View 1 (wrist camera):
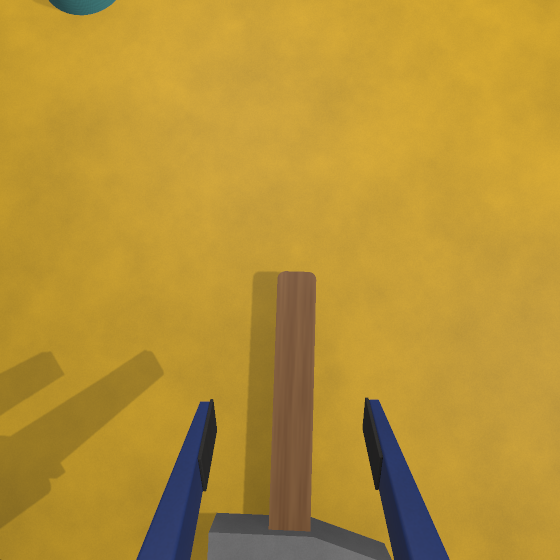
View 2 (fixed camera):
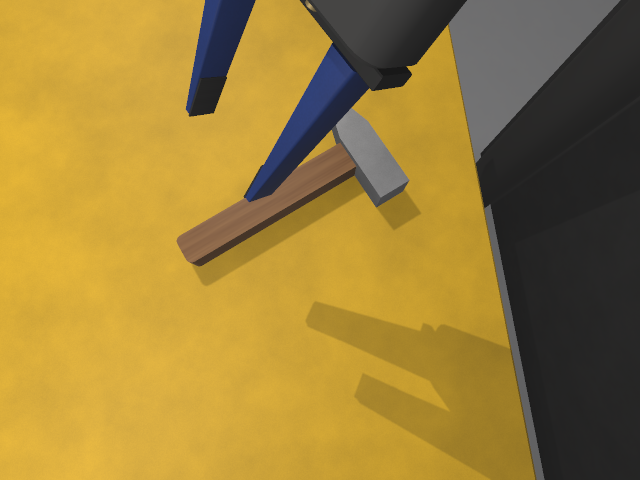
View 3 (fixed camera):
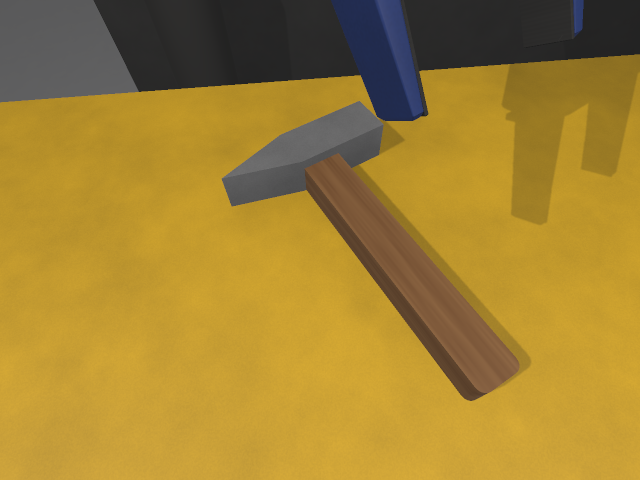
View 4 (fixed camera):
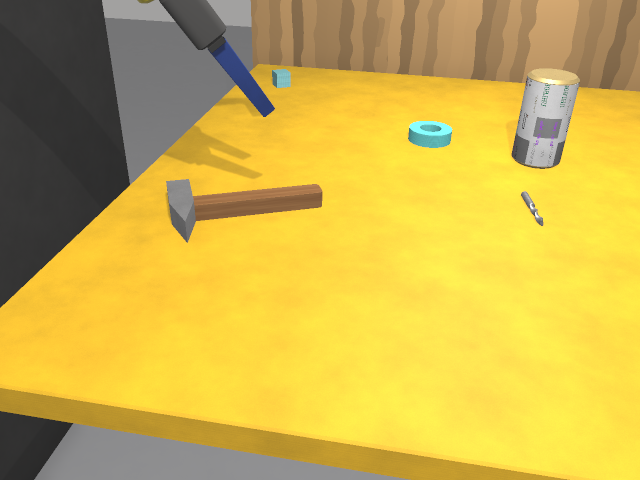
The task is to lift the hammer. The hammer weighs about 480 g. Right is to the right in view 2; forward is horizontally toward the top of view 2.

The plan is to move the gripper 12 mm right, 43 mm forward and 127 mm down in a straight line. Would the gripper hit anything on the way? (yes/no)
yes
